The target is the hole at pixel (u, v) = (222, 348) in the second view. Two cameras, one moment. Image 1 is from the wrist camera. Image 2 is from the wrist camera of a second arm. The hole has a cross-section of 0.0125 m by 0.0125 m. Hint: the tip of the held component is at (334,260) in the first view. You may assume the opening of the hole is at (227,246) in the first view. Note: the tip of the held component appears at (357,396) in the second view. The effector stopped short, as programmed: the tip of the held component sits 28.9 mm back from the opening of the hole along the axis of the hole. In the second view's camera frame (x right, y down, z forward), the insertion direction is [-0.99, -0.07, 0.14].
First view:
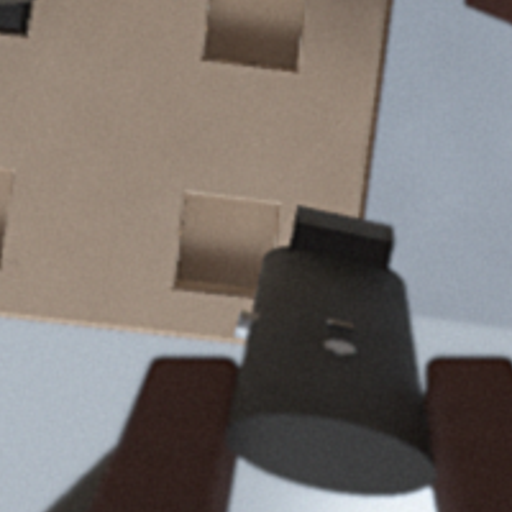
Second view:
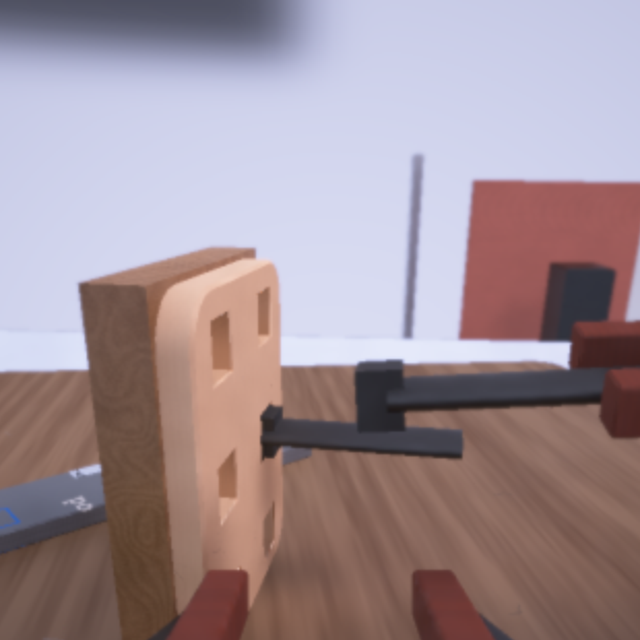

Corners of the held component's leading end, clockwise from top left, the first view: (299,206), (390,225), (370,313), (279,294)
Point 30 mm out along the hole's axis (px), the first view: (225,290)
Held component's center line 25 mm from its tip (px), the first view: (333,327)
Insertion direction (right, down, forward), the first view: [-0.06, -0.07, 1.00]
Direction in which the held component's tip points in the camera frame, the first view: [0.01, -0.15, 0.99]
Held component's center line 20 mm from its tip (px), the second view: (468,391)
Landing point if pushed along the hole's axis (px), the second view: (204,386)
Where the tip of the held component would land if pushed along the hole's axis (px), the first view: (320,221)
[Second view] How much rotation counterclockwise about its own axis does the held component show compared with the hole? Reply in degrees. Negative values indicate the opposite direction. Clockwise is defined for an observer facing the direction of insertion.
-5
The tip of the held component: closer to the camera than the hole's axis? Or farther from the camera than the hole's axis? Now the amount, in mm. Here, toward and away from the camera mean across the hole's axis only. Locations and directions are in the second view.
10.2 mm closer
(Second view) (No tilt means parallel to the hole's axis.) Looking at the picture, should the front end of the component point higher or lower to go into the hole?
higher
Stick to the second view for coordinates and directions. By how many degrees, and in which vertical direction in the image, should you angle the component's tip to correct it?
6° up
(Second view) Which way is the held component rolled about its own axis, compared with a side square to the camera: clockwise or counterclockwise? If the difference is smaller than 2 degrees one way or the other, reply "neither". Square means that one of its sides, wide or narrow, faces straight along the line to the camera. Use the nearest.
Counterclockwise
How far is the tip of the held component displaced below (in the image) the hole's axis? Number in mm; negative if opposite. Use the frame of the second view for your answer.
+7.7
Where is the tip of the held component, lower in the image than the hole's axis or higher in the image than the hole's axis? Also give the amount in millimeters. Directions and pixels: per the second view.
7.7 mm lower
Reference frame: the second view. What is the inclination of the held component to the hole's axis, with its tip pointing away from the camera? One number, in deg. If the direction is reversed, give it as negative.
-2
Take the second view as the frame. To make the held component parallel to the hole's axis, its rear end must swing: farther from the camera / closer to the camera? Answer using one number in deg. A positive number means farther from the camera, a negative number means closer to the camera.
-2
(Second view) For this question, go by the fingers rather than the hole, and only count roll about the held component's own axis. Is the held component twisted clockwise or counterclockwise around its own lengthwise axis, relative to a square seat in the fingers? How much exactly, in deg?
12 degrees clockwise
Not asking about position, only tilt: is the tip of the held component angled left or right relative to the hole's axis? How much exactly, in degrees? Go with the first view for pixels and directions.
4 degrees right
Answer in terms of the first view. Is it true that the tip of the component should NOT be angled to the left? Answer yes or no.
no
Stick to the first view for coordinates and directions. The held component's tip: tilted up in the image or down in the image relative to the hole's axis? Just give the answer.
Up
